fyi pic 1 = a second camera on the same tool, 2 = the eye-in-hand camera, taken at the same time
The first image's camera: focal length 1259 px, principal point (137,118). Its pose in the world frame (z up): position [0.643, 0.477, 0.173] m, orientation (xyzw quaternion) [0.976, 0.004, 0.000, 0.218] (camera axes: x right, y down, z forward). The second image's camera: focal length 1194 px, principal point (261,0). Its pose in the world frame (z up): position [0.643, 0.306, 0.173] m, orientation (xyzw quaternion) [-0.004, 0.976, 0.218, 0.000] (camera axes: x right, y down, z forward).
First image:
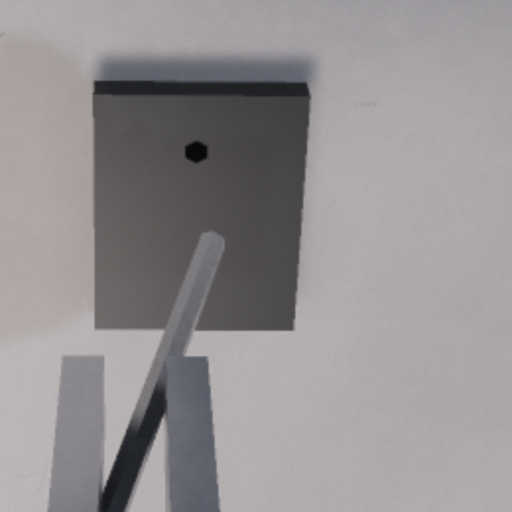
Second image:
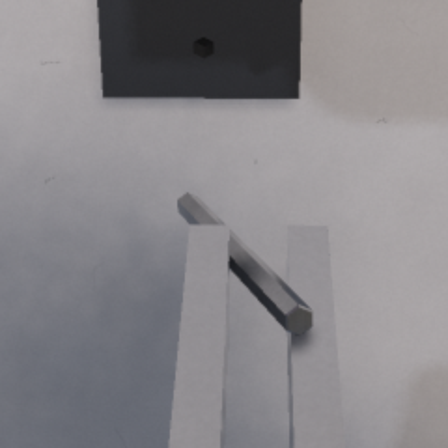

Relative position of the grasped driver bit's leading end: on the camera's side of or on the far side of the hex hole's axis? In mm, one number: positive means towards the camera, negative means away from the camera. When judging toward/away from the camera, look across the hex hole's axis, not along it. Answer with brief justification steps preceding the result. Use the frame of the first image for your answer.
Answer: The first image: leading end at (213,238), hex hole at (196,152)
The second image: leading end at (187,203), hex hole at (203,47)
Let g be the gap along the axis, d the offset away from the first image's camera, and s the offset to the right in the first image
s ≈ 1.2 mm
In the first image it looks 10.8 mm out along the axis: 0.45 g + 0.89 d - 0.01 s = 10.8
In the second image it looks 21.0 mm out along the axis: 0.46 g - 0.87 d + 0.19 s = 21.0
Solving: g = 34.8 mm, d = -5.5 mm
=> 5.5

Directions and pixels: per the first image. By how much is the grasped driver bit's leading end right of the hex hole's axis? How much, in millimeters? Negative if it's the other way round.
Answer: 1.2

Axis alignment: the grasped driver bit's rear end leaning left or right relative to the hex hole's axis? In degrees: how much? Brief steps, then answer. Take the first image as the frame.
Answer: Leading end at (213,238)
30 mm back along its center line: (136,445)
If it were straight, that would be at (229,391)
The difference has a component of 99.4 px left
At about 9.67 px/mm, that's 99.4 / 9.67 = 10.3 mm
Its rear end leans asin(10.3 / 30) = 20° that way, so its leading end points right
=> 20 degrees left

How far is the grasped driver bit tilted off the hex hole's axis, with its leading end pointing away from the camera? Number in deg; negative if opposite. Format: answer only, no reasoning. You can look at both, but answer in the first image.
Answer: -17
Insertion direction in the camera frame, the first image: [0.00, -0.43, 0.90]
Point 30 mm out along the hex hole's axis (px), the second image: (193,150)
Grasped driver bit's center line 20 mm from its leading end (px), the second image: (230,248)
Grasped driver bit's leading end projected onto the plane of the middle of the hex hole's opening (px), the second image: (200,78)
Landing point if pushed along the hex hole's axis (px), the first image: (201,118)
